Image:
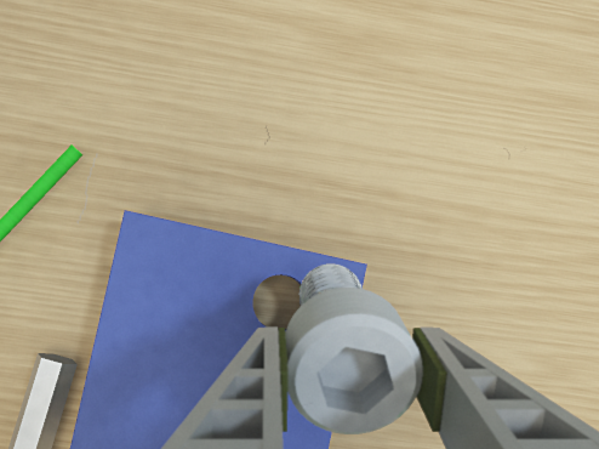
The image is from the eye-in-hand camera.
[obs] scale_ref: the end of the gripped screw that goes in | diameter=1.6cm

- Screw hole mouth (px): (280, 302)
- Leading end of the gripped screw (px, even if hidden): (329, 292)
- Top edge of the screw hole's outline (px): (280, 274)
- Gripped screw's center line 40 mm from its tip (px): (352, 369)
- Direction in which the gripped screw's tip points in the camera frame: [0.00, -0.33, 0.94]

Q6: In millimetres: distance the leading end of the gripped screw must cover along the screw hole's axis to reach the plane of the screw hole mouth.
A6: Unclear when looking along the axis: probably 20 to 38 mm. A side view would settle it.
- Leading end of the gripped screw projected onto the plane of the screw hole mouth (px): (312, 291)

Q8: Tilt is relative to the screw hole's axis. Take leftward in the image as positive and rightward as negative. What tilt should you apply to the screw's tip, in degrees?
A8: 3°

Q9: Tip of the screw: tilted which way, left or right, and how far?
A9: 3° to the right

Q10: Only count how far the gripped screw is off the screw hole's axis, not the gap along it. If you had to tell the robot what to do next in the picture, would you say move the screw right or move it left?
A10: I'd say move it left.

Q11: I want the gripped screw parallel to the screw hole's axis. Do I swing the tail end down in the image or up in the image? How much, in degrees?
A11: Up, 21 deg

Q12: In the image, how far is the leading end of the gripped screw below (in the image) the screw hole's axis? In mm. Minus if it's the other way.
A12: -3.4

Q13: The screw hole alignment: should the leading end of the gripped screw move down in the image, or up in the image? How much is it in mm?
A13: Down, 3.4 mm
